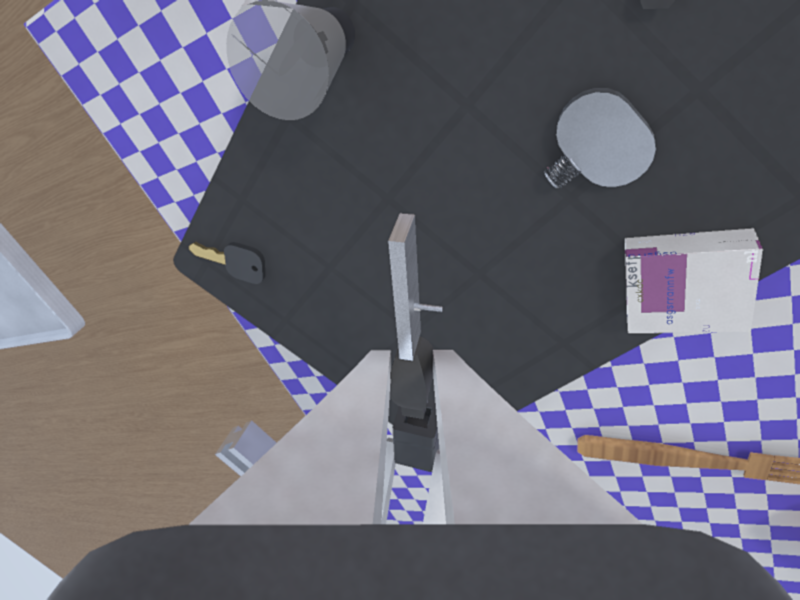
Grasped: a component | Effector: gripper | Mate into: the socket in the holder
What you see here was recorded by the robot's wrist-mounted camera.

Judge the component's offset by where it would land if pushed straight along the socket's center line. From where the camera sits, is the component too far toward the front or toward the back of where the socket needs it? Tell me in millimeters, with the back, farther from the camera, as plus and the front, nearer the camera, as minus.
-5.6 mm
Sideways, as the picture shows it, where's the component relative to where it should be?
Too far left
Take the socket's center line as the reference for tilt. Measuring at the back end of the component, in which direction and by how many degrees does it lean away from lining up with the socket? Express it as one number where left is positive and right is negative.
+2°
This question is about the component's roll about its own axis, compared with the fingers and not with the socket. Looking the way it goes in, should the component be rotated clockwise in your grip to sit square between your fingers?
No
